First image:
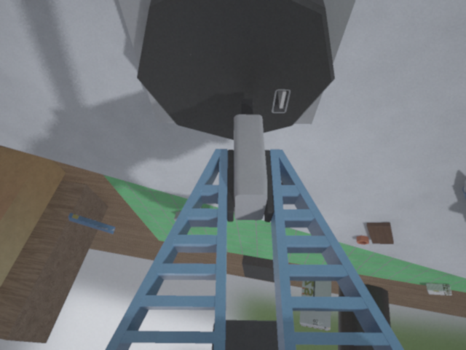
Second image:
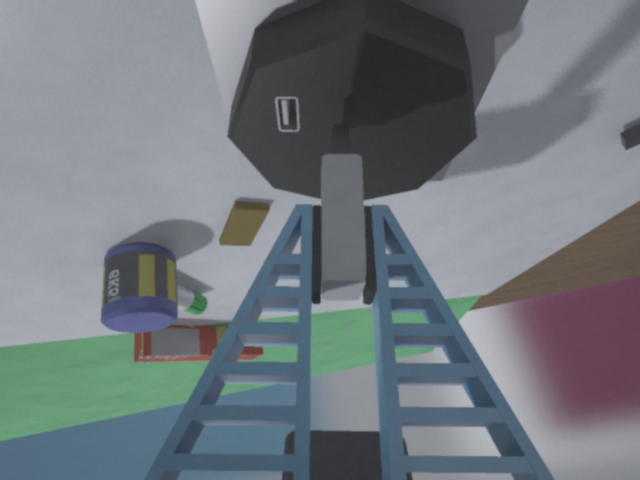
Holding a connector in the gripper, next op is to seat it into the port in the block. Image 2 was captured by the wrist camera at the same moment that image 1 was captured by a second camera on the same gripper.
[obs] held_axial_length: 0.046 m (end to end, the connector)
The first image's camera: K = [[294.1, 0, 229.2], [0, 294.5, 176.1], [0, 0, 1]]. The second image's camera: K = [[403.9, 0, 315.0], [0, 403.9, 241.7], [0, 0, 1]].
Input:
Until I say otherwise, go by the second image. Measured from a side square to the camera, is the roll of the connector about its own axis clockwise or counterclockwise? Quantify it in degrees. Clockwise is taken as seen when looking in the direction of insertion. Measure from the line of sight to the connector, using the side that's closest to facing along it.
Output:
Clockwise, 4°
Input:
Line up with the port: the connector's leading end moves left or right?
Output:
Left
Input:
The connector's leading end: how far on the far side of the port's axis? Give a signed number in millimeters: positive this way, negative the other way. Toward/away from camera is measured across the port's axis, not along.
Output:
1.7
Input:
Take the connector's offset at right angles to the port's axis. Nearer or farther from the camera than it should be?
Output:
farther
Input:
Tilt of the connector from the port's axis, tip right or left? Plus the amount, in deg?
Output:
0°
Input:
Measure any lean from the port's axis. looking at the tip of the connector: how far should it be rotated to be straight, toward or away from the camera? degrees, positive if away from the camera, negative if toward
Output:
+3°
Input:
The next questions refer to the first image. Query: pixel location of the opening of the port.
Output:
(280, 101)
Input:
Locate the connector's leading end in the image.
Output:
(246, 109)
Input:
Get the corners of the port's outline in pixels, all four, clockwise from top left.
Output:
(276, 90), (289, 90), (284, 112), (272, 112)
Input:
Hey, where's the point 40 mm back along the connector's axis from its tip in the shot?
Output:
(249, 192)
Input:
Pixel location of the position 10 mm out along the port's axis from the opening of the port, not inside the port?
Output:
(282, 119)
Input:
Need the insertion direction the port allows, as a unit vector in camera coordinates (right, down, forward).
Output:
[0.01, -0.86, 0.52]
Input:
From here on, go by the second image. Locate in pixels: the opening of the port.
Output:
(287, 114)
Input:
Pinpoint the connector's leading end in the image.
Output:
(339, 137)
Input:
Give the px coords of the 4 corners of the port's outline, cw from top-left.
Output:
(277, 98), (295, 98), (297, 130), (280, 130)
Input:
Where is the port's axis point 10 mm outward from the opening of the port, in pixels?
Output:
(286, 141)
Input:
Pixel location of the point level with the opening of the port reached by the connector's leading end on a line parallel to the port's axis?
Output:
(339, 119)
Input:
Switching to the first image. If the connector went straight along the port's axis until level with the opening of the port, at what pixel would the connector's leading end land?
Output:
(246, 98)
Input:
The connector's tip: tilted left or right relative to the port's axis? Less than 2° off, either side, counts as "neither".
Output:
neither
